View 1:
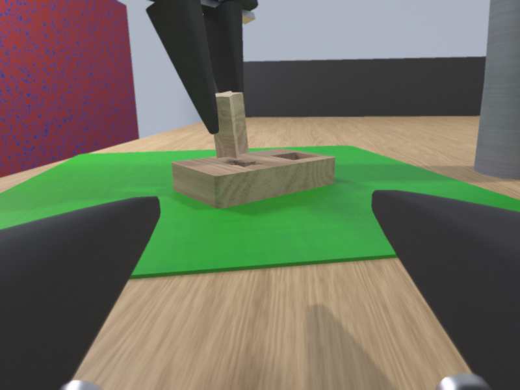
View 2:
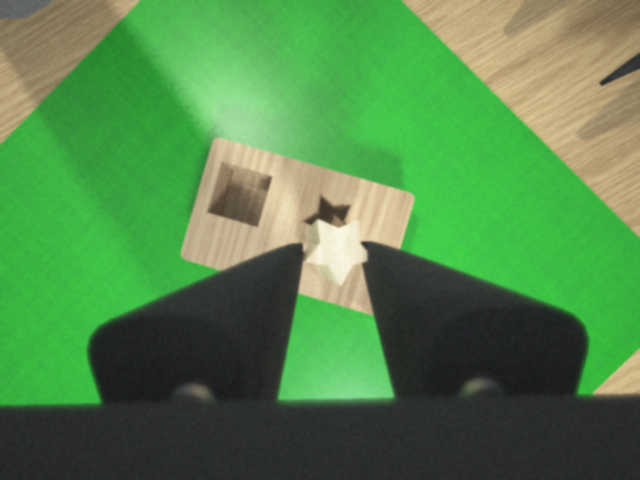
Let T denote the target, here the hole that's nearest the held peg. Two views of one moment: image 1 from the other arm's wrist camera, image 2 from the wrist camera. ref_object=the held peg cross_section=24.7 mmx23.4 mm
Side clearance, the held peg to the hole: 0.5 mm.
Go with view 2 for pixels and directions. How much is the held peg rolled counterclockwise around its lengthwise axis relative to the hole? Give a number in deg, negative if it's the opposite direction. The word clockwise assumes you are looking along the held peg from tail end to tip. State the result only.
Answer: 18
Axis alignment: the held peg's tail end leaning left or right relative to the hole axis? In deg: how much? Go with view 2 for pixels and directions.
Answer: Right, 11°
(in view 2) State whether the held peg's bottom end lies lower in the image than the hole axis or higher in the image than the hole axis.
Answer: Lower
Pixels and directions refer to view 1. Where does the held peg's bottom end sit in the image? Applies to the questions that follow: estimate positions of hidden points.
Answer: [231, 153]
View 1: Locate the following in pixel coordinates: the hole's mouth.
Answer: [244, 163]
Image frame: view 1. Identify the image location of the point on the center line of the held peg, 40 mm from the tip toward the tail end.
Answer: [224, 99]
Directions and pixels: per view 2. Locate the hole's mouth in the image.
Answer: [329, 220]
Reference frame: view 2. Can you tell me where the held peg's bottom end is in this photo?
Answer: [321, 250]
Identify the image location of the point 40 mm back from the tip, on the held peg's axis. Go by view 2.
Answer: [338, 249]
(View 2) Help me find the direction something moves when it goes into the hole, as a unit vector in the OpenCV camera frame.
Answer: [0.02, -0.01, 1.00]
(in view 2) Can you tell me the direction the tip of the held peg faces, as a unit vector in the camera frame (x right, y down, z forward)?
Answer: [-0.17, 0.03, 0.98]
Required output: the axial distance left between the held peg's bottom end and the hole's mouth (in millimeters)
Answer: 5 mm
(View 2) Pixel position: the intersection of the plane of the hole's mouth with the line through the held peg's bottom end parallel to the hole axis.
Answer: [321, 250]
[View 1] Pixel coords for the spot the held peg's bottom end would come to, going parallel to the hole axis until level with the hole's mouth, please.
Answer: [231, 160]
